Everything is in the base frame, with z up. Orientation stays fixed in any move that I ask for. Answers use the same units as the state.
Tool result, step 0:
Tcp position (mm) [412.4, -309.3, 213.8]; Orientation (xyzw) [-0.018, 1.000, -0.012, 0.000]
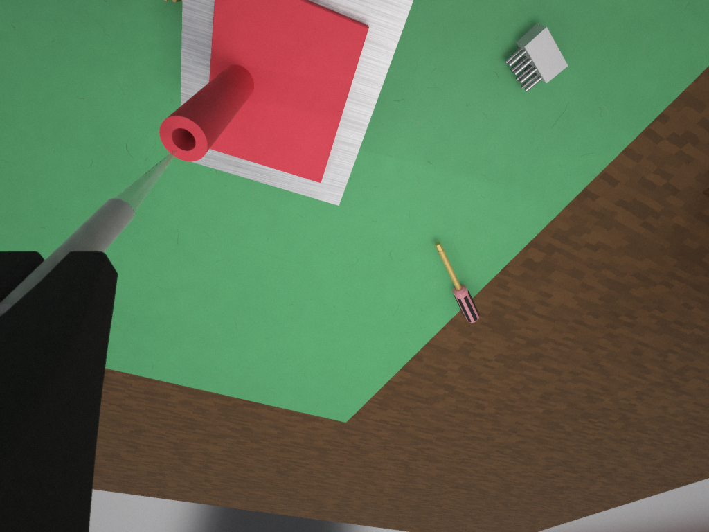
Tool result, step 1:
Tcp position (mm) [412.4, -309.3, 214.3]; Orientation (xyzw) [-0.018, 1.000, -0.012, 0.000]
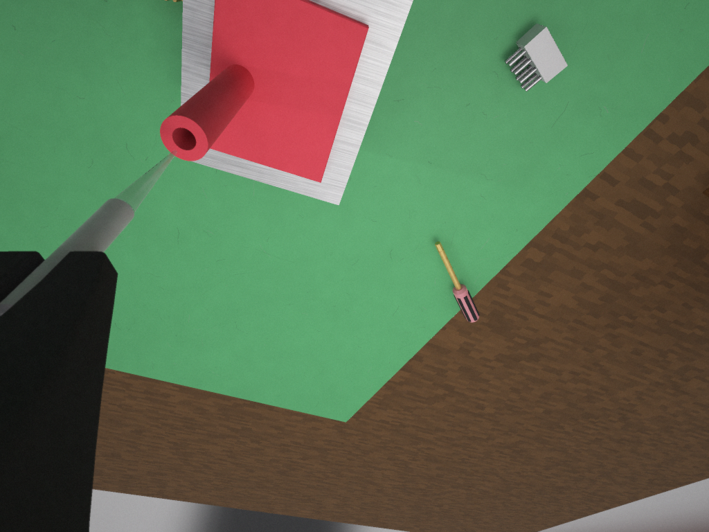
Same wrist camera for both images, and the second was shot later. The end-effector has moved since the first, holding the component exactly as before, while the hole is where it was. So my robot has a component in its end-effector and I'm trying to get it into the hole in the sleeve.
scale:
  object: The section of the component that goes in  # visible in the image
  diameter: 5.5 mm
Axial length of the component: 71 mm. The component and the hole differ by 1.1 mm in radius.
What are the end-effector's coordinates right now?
[412.4, -309.3, 214.3]

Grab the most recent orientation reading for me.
[-0.018, 1.000, -0.012, 0.000]

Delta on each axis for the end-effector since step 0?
[0.0, 0.0, 0.5]
